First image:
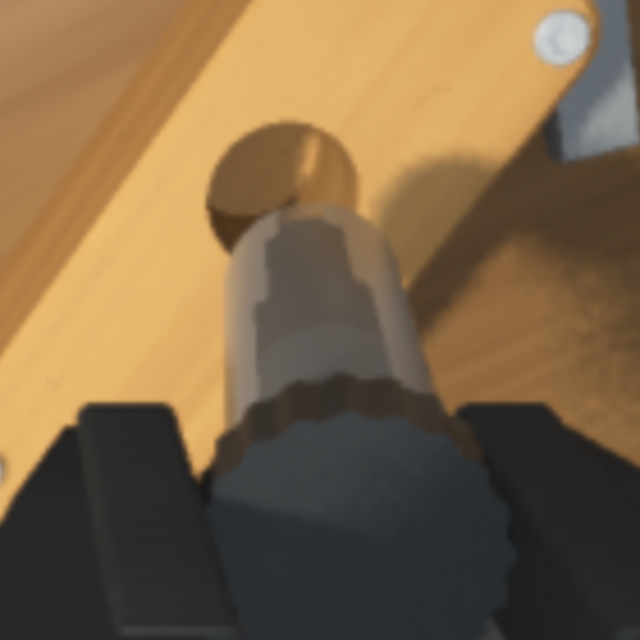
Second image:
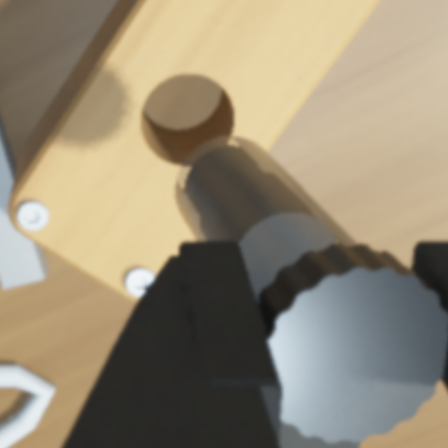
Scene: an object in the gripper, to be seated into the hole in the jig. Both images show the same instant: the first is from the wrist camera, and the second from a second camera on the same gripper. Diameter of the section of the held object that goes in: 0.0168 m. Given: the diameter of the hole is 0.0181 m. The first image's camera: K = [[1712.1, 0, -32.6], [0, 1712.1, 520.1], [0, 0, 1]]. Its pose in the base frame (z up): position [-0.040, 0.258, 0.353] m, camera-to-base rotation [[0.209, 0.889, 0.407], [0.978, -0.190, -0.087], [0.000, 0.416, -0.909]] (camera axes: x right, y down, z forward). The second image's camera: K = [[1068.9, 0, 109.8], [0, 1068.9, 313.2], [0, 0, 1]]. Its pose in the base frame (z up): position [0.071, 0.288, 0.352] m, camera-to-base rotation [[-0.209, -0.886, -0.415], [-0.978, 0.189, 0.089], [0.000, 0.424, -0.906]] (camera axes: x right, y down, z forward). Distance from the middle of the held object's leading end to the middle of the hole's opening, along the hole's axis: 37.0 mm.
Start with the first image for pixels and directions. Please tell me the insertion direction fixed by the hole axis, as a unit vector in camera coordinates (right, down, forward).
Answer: [0.00, -0.42, 0.91]

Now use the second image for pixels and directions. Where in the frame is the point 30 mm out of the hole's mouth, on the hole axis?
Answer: [199, 168]

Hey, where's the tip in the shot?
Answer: [225, 186]

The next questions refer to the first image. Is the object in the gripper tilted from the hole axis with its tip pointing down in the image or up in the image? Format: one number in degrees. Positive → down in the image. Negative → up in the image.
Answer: -0.7

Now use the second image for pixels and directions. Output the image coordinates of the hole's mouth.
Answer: [187, 120]

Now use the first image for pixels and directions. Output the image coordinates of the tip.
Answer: [310, 283]

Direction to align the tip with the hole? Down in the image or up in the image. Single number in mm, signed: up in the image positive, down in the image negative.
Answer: -1

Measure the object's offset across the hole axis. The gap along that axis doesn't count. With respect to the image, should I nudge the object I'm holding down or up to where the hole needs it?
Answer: down

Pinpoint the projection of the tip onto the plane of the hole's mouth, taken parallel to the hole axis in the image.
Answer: [253, 192]

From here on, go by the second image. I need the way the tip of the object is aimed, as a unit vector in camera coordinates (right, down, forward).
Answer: [-0.14, -0.41, 0.90]

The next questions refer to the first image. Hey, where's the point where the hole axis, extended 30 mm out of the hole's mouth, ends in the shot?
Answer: [332, 270]

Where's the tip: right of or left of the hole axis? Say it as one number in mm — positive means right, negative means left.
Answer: -4

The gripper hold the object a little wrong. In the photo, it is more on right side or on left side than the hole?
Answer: Left side

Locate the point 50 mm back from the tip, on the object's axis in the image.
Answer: [340, 492]

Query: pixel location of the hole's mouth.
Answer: [283, 198]

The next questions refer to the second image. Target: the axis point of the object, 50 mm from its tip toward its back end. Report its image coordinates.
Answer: [325, 315]

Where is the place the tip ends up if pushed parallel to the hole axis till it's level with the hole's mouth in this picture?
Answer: [206, 124]

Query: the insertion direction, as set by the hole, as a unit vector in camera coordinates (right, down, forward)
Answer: [0.00, -0.42, 0.91]

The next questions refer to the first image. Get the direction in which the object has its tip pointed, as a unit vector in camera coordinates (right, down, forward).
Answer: [0.14, -0.42, 0.90]
